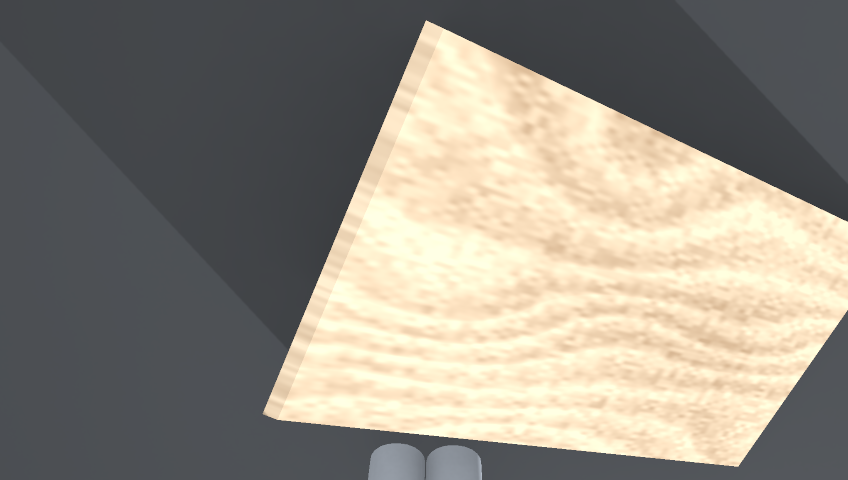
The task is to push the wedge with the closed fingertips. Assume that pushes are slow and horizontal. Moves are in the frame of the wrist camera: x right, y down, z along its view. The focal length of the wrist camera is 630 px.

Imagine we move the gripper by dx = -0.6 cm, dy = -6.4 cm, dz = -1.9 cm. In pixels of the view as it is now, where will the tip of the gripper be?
(388, 113)

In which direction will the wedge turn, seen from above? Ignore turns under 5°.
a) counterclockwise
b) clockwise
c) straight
b
